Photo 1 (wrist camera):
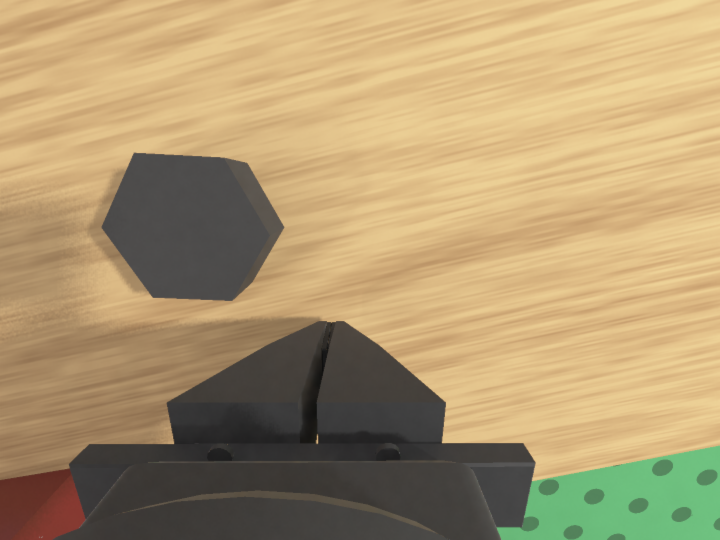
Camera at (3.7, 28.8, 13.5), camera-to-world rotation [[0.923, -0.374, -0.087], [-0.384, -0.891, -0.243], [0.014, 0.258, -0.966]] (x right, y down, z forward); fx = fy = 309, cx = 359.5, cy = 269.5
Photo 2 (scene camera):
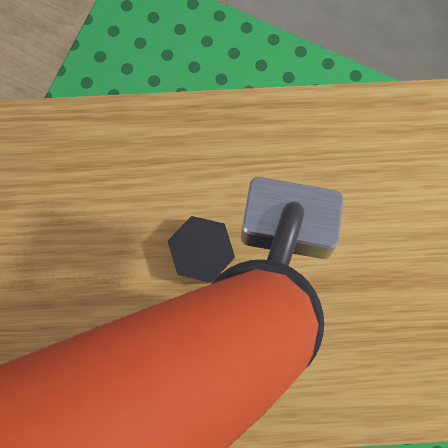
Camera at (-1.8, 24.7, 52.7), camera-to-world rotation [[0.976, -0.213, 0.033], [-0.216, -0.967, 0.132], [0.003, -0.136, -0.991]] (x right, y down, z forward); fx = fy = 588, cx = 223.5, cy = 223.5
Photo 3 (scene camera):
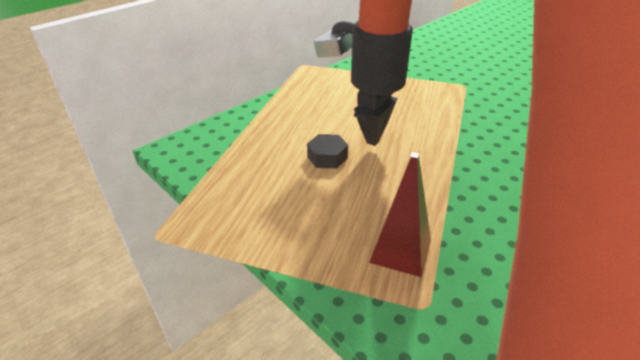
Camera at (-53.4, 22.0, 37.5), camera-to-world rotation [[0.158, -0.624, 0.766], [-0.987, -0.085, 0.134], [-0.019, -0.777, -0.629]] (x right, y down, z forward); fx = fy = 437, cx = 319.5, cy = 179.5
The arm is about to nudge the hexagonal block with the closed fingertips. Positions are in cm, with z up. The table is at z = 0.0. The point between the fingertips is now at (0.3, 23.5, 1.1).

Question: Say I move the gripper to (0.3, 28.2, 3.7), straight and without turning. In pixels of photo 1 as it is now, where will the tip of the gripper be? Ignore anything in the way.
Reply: (266, 248)

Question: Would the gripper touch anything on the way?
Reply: No.
